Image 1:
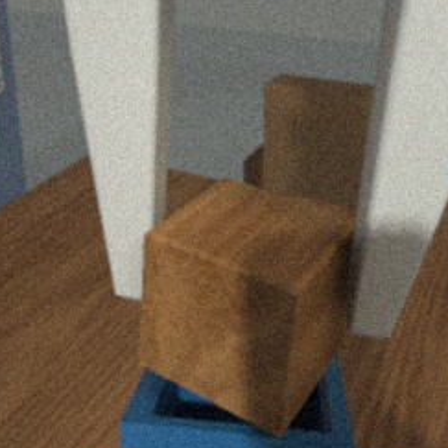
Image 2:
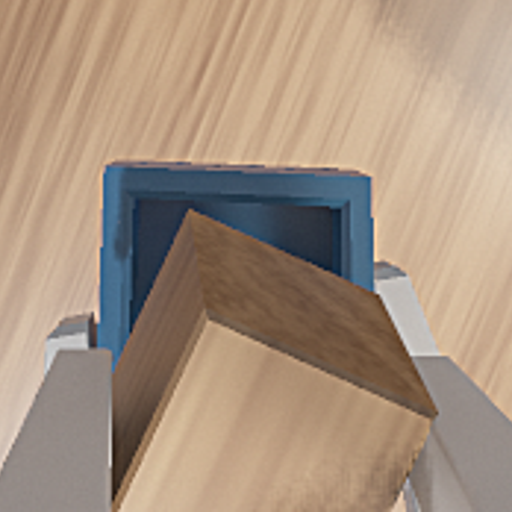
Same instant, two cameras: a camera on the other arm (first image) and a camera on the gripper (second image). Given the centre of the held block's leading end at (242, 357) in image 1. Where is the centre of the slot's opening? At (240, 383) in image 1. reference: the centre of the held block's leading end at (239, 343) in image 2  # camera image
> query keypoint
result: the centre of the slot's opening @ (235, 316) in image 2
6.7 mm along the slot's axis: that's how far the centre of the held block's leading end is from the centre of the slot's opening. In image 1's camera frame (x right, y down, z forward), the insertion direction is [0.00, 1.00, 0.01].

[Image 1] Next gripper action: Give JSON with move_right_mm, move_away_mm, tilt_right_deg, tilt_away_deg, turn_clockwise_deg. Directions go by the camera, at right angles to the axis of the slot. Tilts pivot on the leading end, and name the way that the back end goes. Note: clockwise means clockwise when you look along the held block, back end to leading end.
{"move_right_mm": -0.5, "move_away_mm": 2.8, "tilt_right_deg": -4, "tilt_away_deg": 18, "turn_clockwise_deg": -23}
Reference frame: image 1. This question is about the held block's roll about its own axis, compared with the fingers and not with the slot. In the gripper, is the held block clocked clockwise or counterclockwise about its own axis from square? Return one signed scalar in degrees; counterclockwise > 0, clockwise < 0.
-23
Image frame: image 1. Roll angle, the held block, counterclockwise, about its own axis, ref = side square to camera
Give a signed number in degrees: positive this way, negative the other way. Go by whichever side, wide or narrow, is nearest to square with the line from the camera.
-24
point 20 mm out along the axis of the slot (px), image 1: (240, 290)
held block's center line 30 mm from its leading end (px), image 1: (254, 231)
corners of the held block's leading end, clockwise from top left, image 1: (144, 366), (216, 297), (336, 348), (277, 436)
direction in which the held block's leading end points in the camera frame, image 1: [-0.03, 0.95, 0.32]
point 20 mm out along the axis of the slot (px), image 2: (236, 341)
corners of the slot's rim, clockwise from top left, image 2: (132, 198), (341, 207), (345, 441), (125, 428)
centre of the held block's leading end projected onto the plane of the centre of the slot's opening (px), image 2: (239, 335)
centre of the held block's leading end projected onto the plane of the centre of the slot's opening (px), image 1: (242, 389)
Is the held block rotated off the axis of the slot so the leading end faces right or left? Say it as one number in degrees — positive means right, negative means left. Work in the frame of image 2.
-5
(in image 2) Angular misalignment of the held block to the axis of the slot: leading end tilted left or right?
left
